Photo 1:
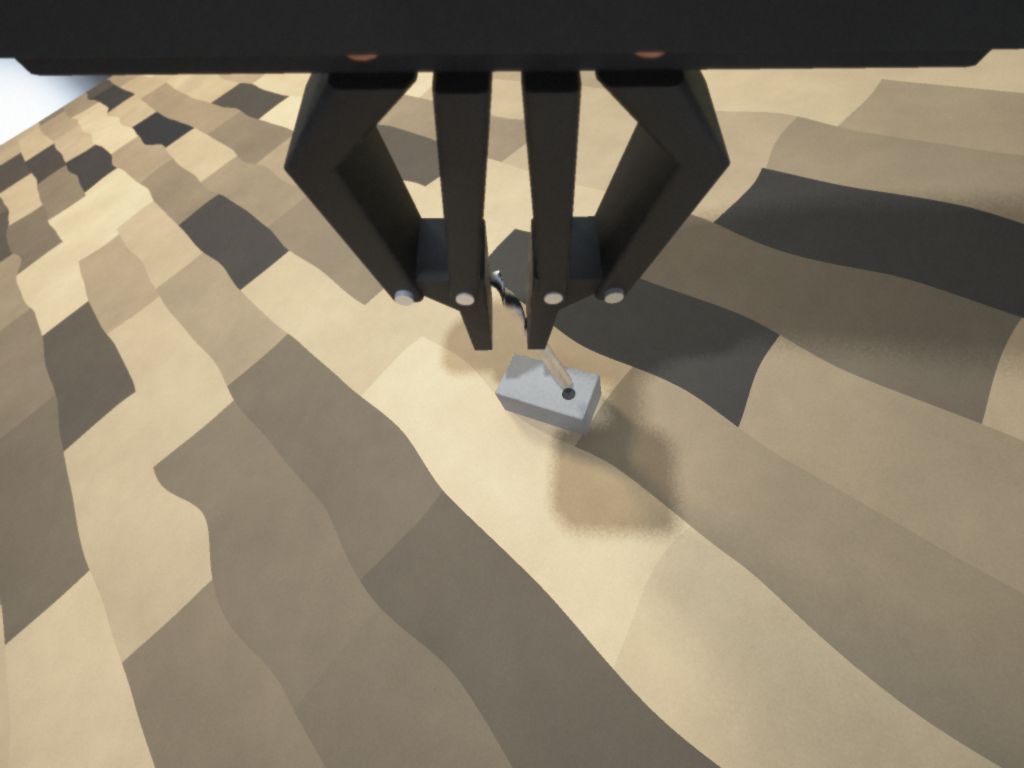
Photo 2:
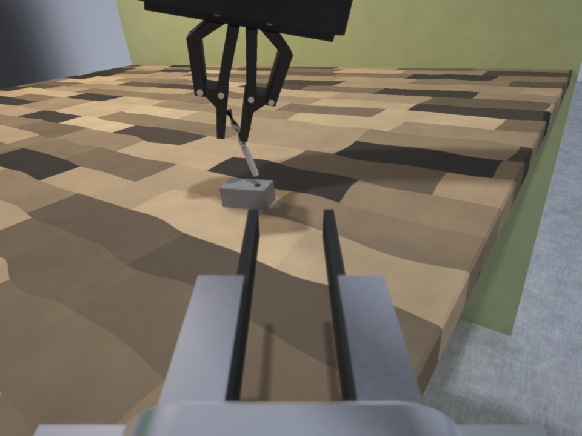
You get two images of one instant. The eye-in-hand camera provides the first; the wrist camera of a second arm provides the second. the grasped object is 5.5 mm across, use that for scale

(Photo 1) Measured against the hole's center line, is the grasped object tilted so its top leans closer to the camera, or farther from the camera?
Farther

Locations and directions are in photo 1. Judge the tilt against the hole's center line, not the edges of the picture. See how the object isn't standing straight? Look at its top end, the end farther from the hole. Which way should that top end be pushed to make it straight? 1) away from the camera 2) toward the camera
2

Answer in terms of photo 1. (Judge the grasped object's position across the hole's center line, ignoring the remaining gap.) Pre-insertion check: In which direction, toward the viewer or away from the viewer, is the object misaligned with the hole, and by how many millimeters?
Away from the viewer, 0.8 mm

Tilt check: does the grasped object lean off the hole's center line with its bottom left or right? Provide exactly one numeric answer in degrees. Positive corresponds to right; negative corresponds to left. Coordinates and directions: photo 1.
14.2

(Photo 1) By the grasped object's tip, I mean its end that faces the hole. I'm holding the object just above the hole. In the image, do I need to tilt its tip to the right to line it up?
No
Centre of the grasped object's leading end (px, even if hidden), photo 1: (566, 382)
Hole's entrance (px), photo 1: (568, 393)
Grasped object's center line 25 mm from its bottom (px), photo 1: (539, 343)
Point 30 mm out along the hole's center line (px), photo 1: (559, 356)
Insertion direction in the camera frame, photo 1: [0.24, 0.48, 0.85]
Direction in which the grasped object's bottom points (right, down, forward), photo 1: [0.49, 0.57, 0.66]
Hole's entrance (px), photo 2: (257, 185)
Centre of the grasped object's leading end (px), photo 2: (256, 175)
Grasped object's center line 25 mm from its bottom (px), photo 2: (244, 148)
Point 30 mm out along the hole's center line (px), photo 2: (253, 151)
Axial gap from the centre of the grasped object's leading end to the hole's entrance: 8.5 mm
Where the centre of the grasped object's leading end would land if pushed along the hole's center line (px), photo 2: (257, 184)
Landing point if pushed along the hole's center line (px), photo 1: (568, 392)
